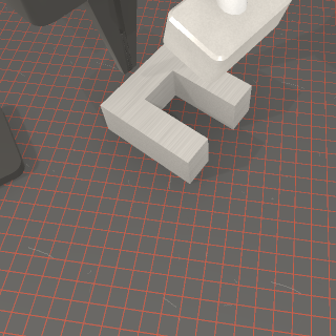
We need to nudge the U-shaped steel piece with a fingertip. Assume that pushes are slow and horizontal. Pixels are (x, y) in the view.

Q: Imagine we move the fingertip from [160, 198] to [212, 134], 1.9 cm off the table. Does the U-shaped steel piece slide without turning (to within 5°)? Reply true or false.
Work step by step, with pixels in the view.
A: In the view, it goes mostly up.
The center of mass is at [173, 104].
The push's line passes right of the center of mass.
Pushing up, right of the center of mass, turns it counterclockwise.
Answer: false
